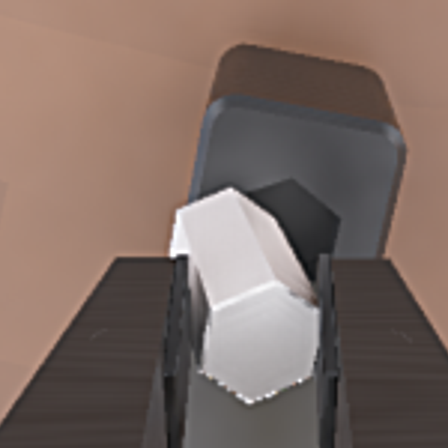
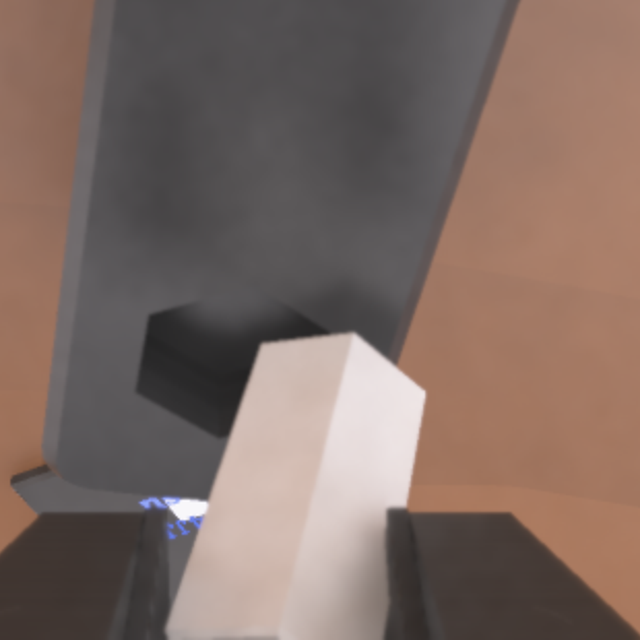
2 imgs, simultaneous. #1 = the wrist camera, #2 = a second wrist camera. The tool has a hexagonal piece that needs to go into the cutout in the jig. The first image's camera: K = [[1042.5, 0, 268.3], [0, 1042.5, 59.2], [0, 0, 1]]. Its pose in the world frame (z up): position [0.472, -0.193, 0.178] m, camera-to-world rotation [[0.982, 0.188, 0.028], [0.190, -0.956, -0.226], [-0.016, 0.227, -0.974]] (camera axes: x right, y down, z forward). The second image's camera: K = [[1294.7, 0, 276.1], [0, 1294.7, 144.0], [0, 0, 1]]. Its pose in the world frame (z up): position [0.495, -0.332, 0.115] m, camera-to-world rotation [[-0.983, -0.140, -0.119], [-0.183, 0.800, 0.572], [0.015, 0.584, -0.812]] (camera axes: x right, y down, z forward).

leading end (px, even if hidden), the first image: (221,239)
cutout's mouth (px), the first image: (279,237)
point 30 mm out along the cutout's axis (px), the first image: (278,337)
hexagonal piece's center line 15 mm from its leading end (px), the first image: (240,288)
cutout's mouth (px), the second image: (235,365)
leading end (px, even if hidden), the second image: (334,398)
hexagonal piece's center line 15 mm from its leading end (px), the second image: (298,536)
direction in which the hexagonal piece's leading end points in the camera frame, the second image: [0.22, -0.54, 0.81]
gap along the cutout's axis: 3.0 mm
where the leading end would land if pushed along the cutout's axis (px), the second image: (332,372)
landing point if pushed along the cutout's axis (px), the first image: (222,231)
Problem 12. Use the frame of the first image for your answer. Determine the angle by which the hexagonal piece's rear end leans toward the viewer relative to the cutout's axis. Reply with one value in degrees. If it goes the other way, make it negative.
-1
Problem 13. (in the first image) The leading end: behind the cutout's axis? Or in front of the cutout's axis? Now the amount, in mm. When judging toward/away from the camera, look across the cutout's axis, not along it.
in front, 0.3 mm
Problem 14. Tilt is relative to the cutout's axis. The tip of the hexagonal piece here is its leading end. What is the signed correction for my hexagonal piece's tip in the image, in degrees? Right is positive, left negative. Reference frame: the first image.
13°
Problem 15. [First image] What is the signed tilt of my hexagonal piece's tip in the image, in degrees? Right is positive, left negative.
-13°
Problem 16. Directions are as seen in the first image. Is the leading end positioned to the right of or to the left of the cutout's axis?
left
